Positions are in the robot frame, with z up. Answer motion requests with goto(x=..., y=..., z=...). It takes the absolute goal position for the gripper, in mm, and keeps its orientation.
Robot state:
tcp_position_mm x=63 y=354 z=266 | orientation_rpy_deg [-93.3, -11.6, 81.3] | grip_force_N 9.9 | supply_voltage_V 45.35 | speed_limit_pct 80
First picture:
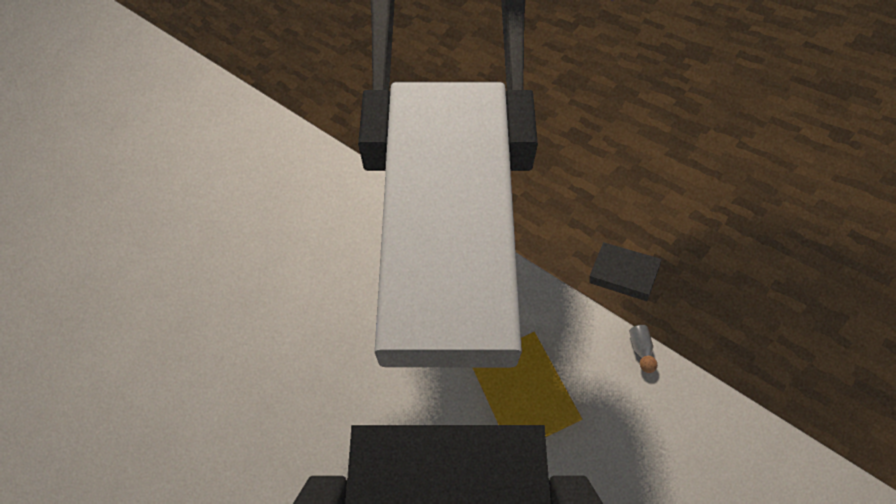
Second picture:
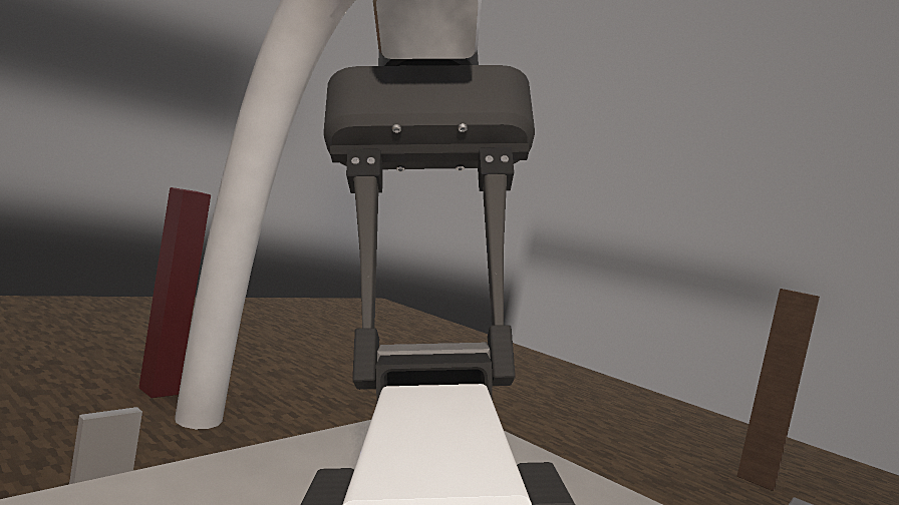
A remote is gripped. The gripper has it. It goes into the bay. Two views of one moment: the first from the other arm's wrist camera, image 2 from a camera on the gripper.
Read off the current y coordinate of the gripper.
354
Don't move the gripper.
goto(x=63, y=354, z=266)
